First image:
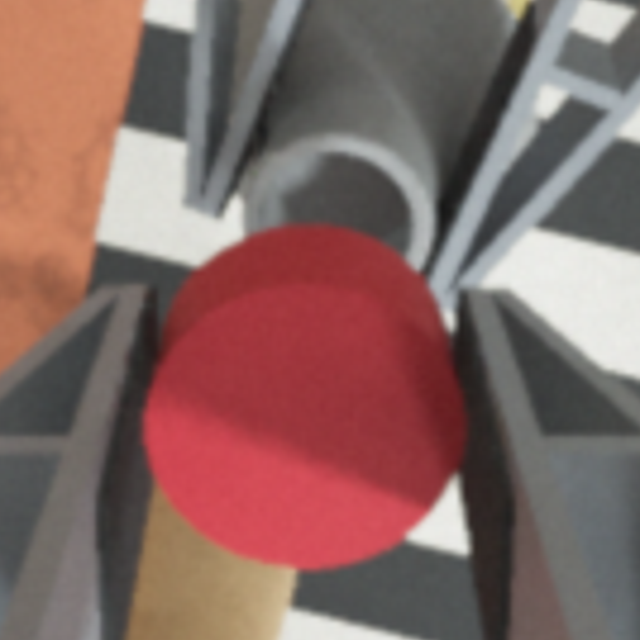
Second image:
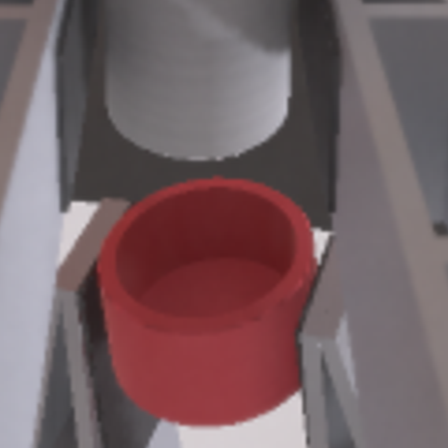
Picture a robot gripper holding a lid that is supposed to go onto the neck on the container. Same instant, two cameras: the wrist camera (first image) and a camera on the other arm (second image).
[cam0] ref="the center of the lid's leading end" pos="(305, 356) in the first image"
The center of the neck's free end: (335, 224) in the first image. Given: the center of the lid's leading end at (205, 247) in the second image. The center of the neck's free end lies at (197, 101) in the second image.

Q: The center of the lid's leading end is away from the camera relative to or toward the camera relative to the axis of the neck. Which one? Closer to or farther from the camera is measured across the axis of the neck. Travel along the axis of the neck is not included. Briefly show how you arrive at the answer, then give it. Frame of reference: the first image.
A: The first image: leading end at (305, 356), neck at (335, 224)
The second image: leading end at (205, 247), neck at (197, 101)
Let g be the gap along the axis, d the offset away from the first image's camera, and s the offset to the right in the first image
s ≈ 0.6 mm
In the first image it looks 11.3 mm out along the axis: 0.4 g + 0.91 d = 11.3
In the second image it looks 15.4 mm out along the axis: 0.81 g - 0.59 d + 0.07 s = 15.4
Solving: g = 21.2 mm, d = 3.1 mm
Final answer: Away
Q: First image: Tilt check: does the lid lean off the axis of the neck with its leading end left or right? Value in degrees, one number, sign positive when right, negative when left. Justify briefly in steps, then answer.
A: Leading end at (305, 356)
10 mm back along its center line: (305, 417)
If it were straight, that would be at (289, 417)
The difference has a component of 15.8 px right
At about 12.95 px/mm, that's 15.8 / 12.95 = 1.2 mm
Its tail end leans asin(1.2 / 10) = 7° that way, so its leading end points left
Final answer: -7
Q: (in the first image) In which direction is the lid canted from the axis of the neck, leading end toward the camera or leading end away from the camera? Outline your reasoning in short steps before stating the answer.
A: Leading end at (305, 356)
10 mm back along its center line: (305, 417)
If it were straight, that would be at (289, 417)
The difference has a component of 3.9 px toward the camera
At about 11.34 px/mm, that's 3.9 / 11.34 = 0.3 mm
Its tail end leans asin(0.3 / 10) = 2° that way, so its leading end points away from the camera
Final answer: Away
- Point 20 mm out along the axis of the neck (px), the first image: (309, 317)
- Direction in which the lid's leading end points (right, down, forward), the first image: [-0.01, -0.27, 0.96]
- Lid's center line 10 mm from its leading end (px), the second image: (215, 321)
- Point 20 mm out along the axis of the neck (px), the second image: (197, 258)
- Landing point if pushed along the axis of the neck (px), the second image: (206, 84)
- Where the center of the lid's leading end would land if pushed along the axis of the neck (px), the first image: (333, 253)
